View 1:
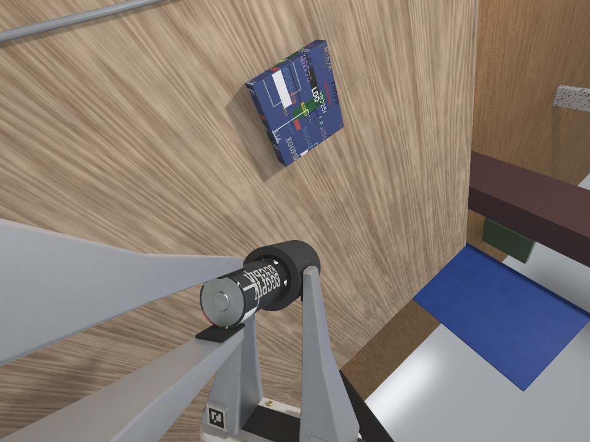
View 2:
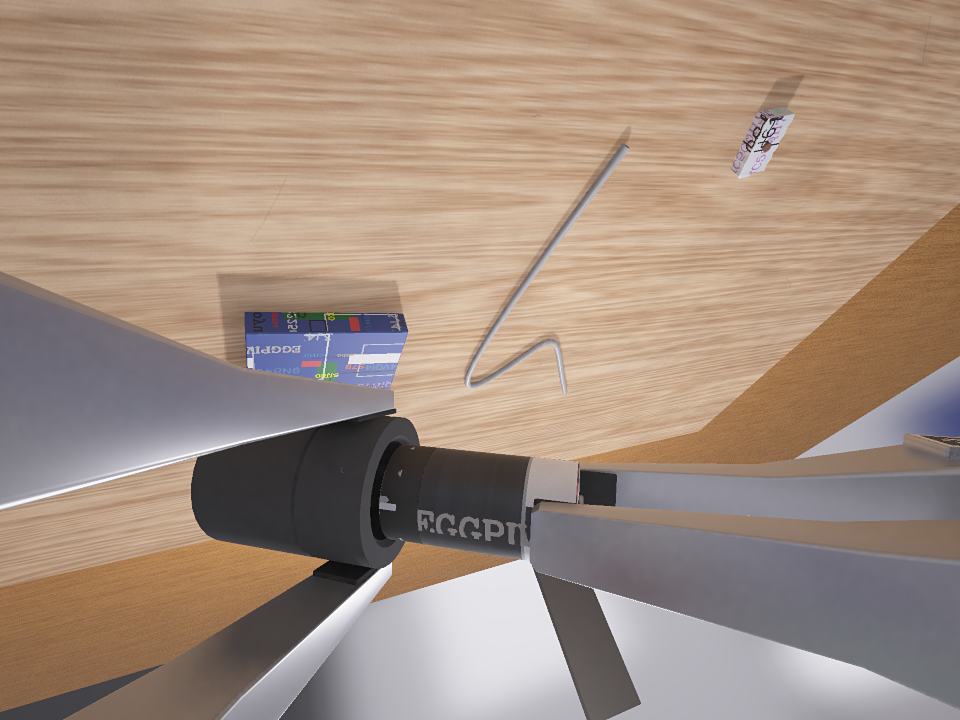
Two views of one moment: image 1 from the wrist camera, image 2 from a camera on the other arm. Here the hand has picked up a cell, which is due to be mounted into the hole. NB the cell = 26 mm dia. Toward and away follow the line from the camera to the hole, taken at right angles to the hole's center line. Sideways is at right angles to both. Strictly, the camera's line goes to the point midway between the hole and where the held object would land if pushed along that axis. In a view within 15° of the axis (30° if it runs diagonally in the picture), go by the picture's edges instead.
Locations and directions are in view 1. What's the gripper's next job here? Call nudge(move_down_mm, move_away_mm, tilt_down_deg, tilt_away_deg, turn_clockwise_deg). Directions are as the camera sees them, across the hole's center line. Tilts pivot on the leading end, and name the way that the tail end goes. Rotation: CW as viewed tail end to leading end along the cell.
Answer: nudge(0.0, 0.0, 0, 0, 0)

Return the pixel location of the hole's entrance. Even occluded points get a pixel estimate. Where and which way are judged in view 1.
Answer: (268,278)

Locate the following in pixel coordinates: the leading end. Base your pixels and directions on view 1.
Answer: (268,278)

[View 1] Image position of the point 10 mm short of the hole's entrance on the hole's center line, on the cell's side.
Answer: (261,282)

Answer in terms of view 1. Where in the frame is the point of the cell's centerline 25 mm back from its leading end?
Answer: (248,288)

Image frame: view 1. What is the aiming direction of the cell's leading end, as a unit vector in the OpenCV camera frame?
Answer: [0.36, 0.00, 0.93]

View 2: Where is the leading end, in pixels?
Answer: (398,490)

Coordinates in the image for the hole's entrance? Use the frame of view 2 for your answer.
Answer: (395,489)

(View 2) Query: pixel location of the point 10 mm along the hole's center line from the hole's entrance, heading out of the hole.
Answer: (428,494)

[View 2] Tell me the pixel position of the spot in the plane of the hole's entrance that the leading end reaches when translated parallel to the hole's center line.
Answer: (395,489)

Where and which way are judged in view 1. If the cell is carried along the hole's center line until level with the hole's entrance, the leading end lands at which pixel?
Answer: (268,278)
